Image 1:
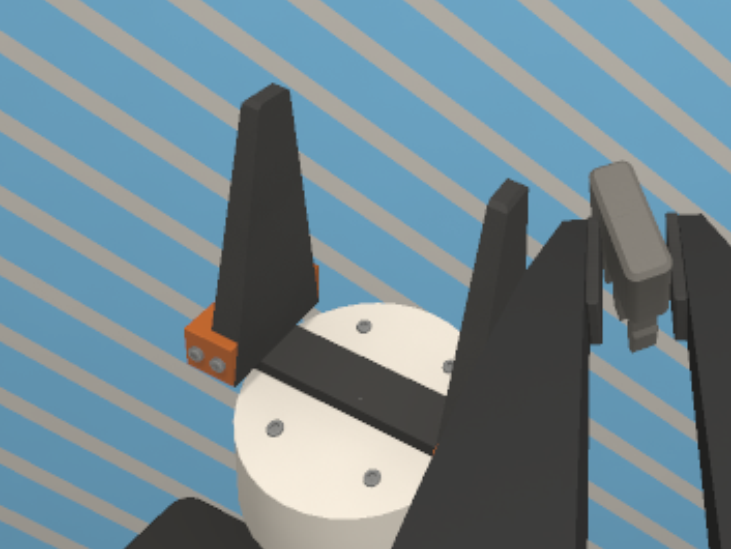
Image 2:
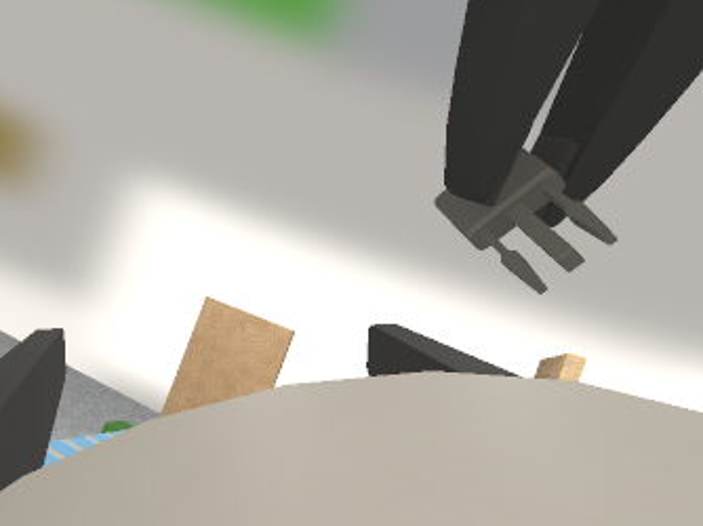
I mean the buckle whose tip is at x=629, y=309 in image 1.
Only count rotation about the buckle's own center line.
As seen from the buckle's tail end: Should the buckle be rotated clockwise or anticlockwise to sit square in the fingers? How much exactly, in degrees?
17 degrees clockwise
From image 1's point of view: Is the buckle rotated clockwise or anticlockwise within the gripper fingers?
anticlockwise
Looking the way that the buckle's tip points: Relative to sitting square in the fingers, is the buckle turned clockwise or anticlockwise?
anticlockwise
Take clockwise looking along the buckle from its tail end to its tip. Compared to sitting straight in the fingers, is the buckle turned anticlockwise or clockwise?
anticlockwise
